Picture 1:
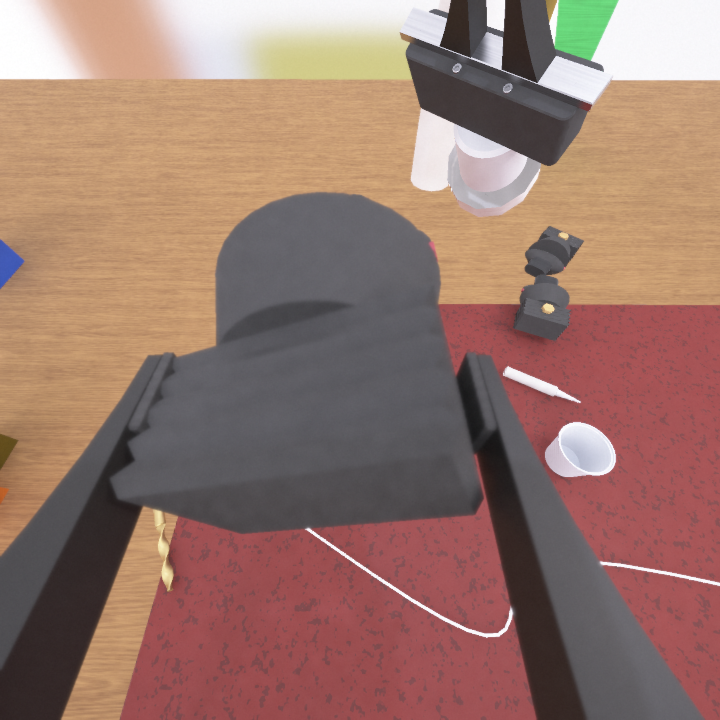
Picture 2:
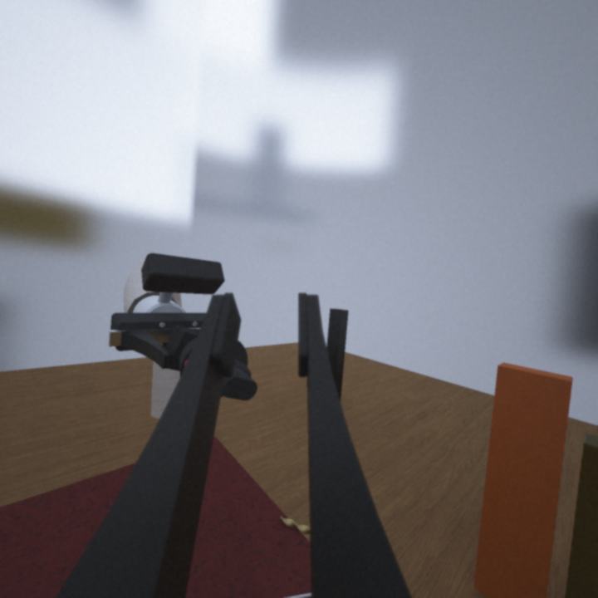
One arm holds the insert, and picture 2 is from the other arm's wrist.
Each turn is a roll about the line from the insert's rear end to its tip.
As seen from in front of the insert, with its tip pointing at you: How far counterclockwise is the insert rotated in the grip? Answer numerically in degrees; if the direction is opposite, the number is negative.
-21

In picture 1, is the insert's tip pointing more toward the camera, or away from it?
Away

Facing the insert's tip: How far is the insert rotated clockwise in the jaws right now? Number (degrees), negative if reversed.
21

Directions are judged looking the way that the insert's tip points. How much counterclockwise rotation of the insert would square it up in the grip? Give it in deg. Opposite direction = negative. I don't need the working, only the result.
-21
